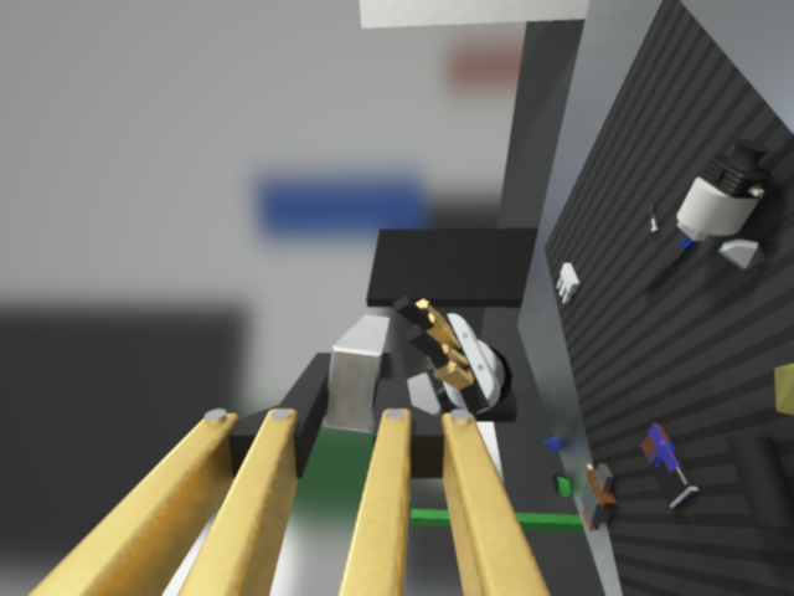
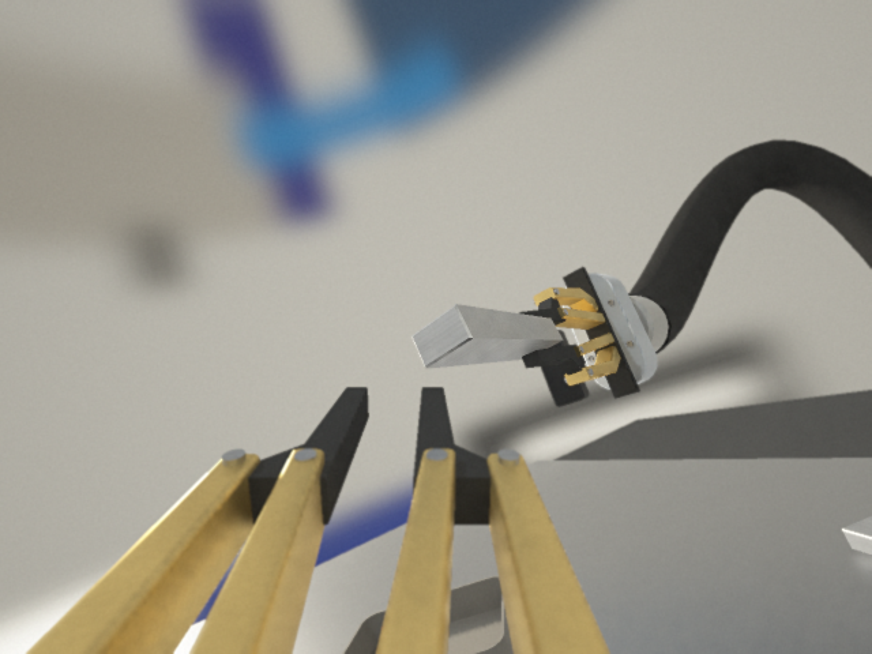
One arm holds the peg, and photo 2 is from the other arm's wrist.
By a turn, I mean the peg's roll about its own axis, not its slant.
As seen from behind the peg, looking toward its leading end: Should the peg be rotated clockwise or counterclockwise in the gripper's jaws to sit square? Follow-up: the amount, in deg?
Counterclockwise, 7.4°
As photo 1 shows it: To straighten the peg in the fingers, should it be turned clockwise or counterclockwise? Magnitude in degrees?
Counterclockwise, 7.4°
